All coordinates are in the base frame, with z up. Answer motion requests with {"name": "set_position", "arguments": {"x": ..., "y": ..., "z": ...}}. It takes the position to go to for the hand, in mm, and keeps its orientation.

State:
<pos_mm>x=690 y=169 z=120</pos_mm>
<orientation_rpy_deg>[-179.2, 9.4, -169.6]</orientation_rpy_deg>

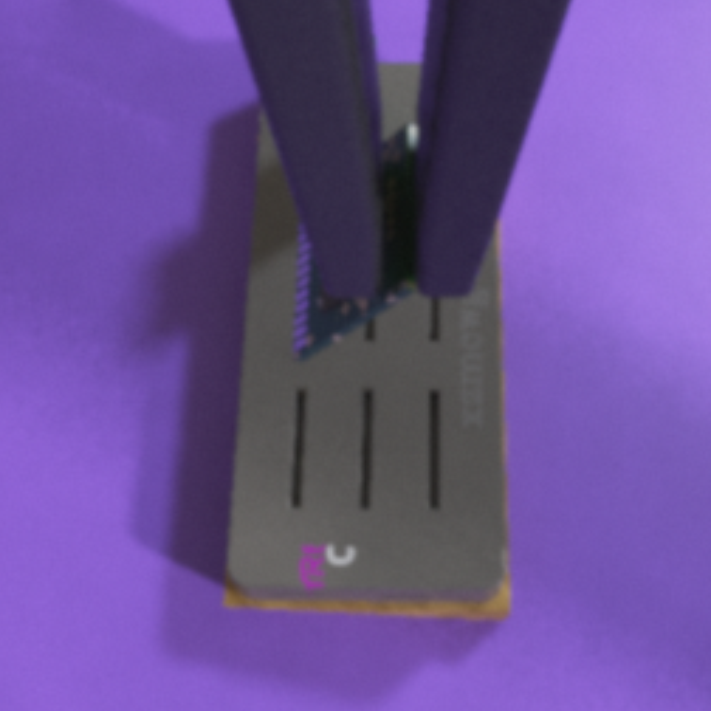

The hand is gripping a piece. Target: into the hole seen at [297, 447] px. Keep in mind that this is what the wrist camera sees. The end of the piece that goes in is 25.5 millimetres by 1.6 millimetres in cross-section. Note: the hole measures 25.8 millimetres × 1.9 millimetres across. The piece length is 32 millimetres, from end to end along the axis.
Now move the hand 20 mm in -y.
{"name": "set_position", "arguments": {"x": 690, "y": 149, "z": 120}}
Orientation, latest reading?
[-179.2, 9.4, -169.6]
